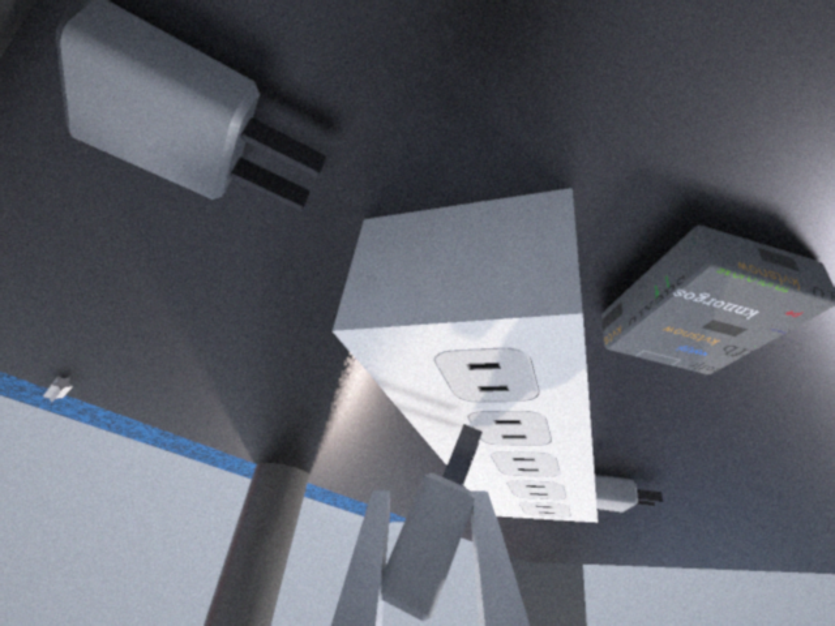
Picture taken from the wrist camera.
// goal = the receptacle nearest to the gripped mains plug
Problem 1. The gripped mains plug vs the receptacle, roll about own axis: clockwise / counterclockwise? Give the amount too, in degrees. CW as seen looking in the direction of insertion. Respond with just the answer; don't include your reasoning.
Clockwise, 17.2 degrees
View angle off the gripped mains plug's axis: 74.3 degrees

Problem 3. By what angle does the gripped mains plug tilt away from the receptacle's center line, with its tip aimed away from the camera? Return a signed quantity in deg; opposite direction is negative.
-2.9

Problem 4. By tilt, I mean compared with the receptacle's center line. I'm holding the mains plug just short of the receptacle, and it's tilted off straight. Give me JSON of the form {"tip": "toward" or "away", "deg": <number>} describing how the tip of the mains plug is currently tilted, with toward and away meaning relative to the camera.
{"tip": "toward", "deg": 2.9}

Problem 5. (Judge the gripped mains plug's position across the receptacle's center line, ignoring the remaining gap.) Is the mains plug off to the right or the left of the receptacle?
It's off to the left.

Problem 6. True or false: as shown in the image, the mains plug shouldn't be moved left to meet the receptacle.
True
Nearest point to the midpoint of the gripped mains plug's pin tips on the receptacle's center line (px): (510,439)
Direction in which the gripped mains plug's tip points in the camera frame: [0.40, -0.80, 0.45]
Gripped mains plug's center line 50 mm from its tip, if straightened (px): (458,622)

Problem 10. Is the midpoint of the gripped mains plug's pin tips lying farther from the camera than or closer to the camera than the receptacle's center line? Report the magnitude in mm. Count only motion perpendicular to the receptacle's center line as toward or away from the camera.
Closer, 2.2 mm

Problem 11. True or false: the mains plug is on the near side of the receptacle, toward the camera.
True
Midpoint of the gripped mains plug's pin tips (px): (472,433)
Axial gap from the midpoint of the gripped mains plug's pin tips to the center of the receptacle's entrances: 3.1 mm
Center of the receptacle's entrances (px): (510,429)

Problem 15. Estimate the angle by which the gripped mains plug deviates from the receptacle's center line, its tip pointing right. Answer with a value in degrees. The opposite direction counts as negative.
17.0
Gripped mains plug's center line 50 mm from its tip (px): (405,604)
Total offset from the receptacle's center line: 12.4 mm
